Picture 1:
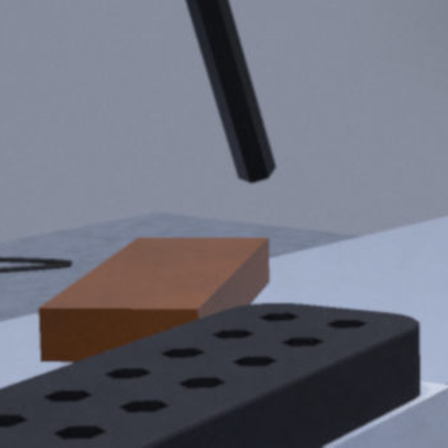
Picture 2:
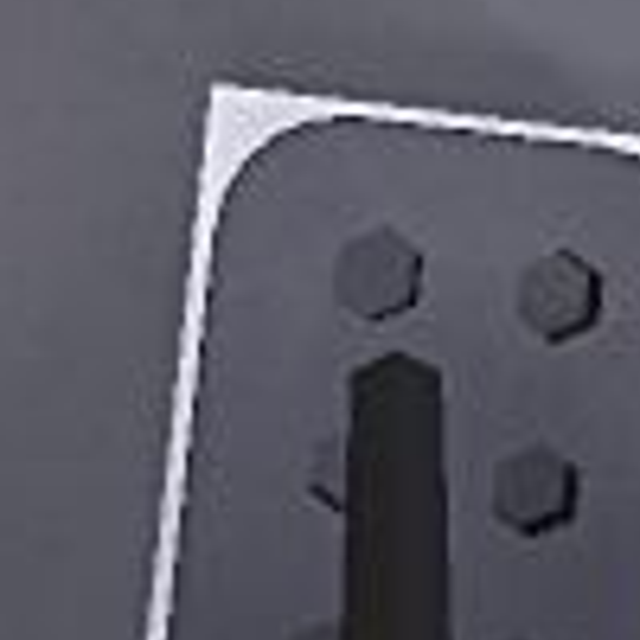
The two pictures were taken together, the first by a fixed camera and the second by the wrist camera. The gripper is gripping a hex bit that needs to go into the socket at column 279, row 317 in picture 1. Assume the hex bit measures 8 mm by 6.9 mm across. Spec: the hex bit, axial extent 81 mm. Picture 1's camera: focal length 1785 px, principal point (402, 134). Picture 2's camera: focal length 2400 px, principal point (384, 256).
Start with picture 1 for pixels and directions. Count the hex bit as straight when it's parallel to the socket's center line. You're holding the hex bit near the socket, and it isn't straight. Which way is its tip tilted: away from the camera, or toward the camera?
away
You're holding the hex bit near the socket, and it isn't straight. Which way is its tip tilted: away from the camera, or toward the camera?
away
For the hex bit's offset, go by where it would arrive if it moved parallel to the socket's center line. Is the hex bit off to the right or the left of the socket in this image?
The left
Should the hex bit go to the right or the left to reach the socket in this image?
The right
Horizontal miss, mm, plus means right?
-4 mm
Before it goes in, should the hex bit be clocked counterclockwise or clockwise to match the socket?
clockwise
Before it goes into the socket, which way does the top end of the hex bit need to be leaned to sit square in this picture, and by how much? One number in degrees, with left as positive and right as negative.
-13°
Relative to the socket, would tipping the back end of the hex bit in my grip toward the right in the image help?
Yes
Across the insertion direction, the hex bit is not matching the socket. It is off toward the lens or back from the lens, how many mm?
Toward the lens, 7 mm.
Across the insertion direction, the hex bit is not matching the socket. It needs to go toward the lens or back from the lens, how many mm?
Back from the lens, 7 mm.
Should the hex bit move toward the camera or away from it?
away
